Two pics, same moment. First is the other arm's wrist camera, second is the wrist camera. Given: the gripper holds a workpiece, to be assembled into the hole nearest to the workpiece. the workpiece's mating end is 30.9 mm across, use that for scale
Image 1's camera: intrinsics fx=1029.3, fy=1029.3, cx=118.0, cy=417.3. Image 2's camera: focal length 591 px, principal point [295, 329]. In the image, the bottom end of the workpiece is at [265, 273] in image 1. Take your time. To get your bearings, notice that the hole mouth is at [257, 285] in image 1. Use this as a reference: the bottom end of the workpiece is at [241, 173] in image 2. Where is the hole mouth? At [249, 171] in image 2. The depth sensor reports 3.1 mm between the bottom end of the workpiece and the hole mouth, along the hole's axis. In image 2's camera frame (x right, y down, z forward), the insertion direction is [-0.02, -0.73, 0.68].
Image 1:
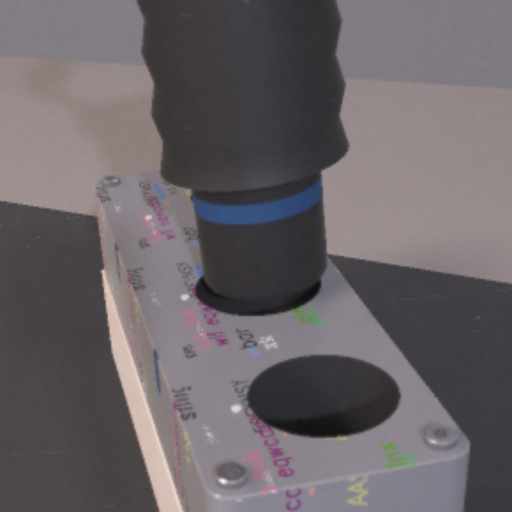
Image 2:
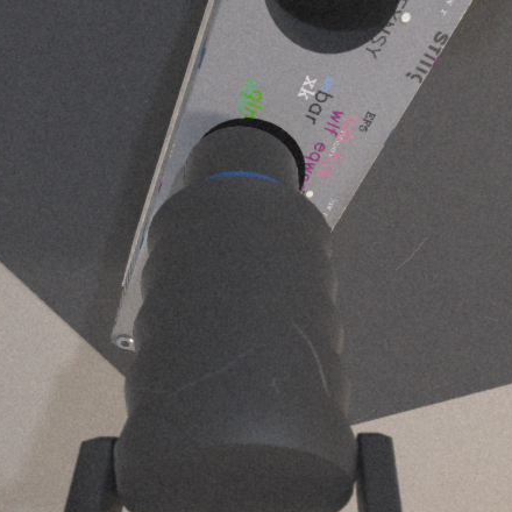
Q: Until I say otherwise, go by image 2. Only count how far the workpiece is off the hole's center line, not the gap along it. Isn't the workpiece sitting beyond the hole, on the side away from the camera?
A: No

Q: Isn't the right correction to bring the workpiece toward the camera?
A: No

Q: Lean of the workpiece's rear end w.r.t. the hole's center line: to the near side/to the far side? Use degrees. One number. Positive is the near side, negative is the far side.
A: -4
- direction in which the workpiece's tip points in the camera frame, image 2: [-0.05, -0.78, 0.62]

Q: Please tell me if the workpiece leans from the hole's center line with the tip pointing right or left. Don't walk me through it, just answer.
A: left

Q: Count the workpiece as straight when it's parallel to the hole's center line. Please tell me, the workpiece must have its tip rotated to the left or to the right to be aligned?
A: To the right.
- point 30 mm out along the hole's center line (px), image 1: [253, 172]
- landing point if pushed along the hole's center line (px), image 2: [242, 167]
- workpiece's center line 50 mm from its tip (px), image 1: [243, 72]
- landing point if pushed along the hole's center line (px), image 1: [266, 284]

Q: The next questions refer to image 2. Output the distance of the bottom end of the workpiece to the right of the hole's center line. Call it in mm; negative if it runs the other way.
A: -2.0

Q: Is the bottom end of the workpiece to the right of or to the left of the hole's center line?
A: left
